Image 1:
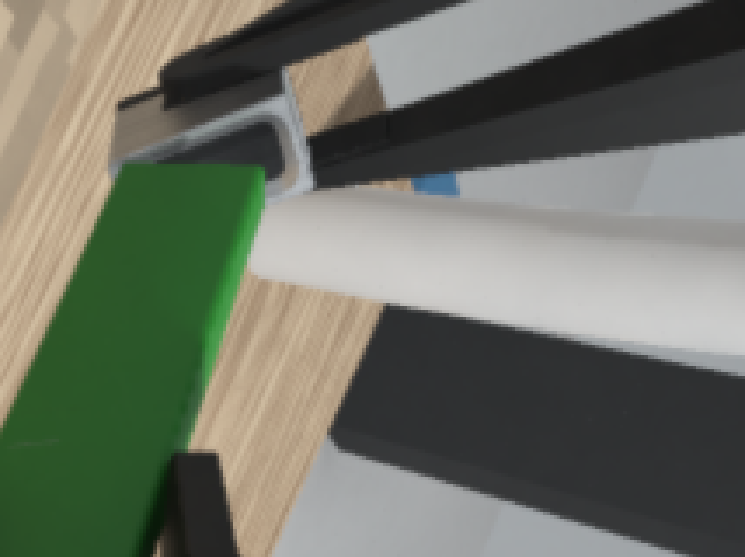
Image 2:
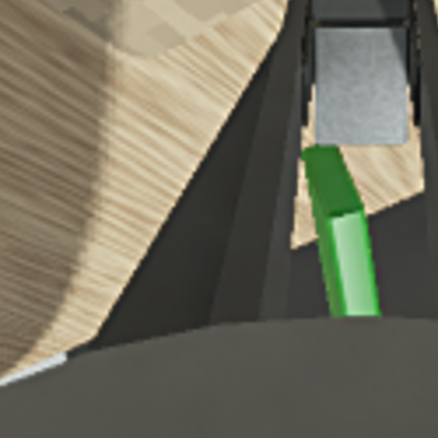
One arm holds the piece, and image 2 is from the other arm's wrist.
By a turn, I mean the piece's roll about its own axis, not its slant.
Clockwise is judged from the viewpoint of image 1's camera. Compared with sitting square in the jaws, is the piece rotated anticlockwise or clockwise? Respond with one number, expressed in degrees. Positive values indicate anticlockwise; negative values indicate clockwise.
+11.8

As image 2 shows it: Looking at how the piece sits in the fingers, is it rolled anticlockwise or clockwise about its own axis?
clockwise

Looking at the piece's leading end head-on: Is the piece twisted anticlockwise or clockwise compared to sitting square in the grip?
clockwise

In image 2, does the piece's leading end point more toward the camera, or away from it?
toward

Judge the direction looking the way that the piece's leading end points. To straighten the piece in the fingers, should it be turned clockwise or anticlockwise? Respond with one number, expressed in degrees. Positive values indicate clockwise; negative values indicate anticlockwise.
+11.8
